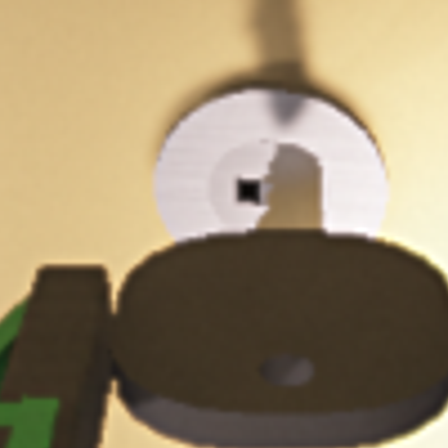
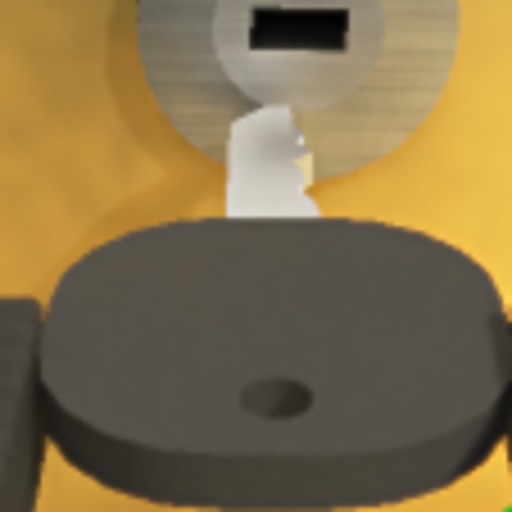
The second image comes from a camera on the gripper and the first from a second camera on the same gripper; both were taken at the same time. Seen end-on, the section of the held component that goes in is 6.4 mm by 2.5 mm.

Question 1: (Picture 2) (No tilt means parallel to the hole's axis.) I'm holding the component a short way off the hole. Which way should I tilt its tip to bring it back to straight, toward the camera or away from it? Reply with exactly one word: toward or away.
away

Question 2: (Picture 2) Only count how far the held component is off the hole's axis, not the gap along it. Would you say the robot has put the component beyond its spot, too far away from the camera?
Yes

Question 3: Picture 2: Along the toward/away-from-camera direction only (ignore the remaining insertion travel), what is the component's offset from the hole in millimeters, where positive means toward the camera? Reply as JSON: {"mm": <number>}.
{"mm": -5.7}

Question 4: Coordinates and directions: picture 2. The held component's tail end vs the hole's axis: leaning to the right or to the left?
Left

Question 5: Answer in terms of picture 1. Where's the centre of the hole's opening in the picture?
[270, 192]

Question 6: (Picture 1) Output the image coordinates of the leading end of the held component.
[286, 155]

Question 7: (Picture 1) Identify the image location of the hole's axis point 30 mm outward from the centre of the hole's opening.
[248, 393]

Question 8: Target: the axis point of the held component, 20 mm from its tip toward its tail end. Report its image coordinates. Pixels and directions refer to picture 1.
[286, 258]

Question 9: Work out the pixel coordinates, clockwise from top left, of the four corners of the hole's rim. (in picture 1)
[235, 177], [306, 181], [304, 207], [234, 203]

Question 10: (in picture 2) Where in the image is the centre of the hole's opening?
[299, 29]

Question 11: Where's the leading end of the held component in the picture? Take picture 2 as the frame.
[276, 122]

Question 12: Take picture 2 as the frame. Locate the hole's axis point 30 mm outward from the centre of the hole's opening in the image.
[331, 163]

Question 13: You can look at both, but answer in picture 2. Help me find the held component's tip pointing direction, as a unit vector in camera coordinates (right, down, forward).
[0.00, -0.48, 0.87]

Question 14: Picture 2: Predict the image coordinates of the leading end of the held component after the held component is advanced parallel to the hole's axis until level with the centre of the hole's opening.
[274, 111]

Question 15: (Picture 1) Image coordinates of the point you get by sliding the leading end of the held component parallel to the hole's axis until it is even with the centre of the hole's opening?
[288, 140]

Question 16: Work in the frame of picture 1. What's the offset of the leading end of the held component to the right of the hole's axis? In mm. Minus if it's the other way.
1.2
